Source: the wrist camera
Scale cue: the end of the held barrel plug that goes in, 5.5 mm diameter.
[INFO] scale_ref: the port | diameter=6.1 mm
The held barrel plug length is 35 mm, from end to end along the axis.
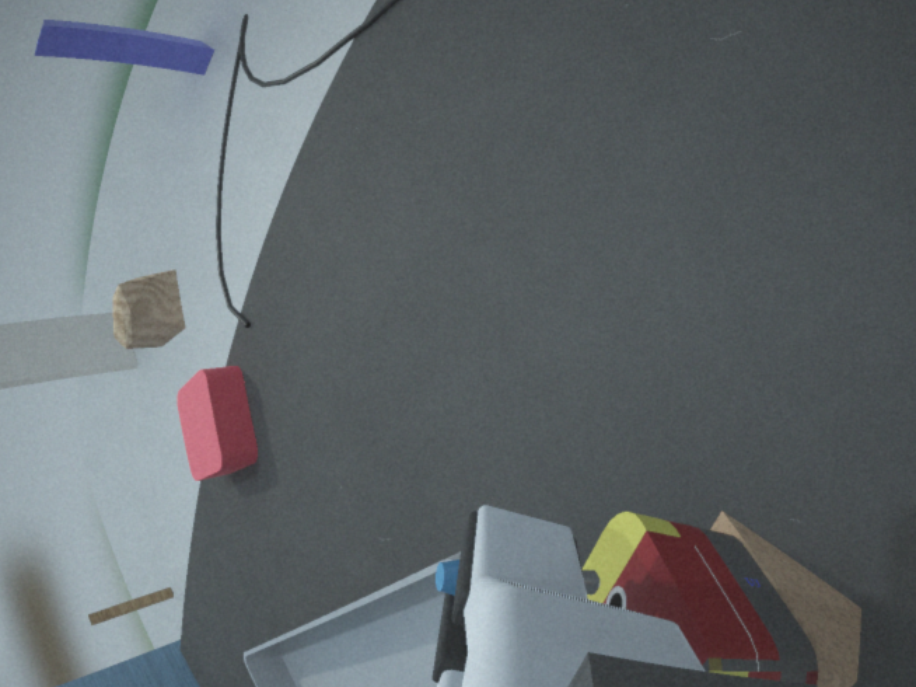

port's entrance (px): (615, 605)
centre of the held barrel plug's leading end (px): (595, 582)
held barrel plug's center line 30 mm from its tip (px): (466, 578)
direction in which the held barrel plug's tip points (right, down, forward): [0.91, 0.12, 0.39]
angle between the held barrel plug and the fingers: 73°
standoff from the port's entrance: 7.9 mm
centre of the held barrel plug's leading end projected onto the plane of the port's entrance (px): (625, 587)
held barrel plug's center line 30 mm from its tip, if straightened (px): (464, 560)

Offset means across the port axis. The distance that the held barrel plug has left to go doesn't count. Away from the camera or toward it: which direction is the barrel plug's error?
Toward the camera.

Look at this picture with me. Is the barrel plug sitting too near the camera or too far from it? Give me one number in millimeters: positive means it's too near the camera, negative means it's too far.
+3.1 mm

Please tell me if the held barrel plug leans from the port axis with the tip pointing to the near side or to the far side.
far side

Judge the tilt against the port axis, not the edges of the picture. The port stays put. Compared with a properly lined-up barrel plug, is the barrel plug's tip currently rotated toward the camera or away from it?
The tip is rotated 5° away from the camera.

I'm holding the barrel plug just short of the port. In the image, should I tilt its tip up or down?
Down

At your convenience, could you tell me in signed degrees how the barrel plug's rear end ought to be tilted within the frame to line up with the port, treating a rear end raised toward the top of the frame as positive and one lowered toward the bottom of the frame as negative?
+7°
